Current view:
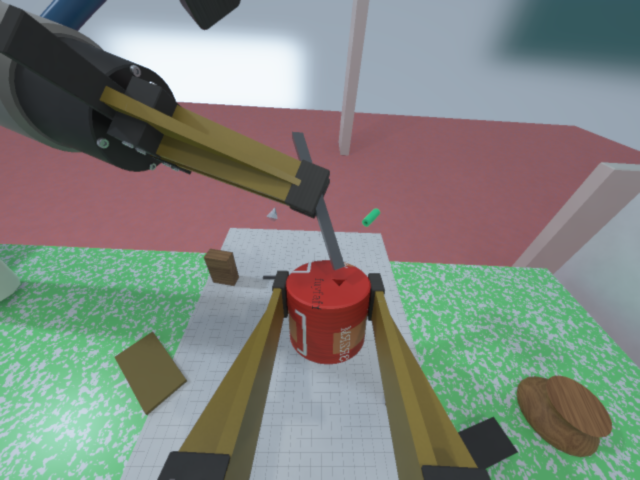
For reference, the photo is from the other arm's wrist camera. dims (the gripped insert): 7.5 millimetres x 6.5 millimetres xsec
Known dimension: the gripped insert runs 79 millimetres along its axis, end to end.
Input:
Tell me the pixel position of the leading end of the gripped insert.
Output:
(337,268)
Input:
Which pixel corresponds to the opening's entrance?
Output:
(339,281)
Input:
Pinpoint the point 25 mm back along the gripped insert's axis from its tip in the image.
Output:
(324,225)
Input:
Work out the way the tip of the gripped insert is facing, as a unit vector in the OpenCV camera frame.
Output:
[0.30, 0.95, -0.06]
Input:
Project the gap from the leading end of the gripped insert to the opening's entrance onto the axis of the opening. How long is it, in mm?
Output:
9.1 mm
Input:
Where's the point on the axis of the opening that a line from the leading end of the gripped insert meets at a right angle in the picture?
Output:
(339,267)
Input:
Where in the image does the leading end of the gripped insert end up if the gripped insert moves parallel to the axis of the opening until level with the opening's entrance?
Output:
(337,282)
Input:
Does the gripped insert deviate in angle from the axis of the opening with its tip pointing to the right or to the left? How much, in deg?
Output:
20° right
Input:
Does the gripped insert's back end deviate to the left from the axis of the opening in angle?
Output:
yes
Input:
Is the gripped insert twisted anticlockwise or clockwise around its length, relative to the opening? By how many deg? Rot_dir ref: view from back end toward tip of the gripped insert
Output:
Hard to tell from this view: somewhere between 36° clockwise and 4° clockwise. I'd look again from closer, or from another side.
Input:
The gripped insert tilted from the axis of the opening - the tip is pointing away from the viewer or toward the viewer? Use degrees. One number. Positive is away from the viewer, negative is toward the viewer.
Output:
-26
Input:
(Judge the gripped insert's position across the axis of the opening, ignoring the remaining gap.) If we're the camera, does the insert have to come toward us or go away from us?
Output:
away from us
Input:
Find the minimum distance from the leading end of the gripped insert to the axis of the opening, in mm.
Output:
2.2
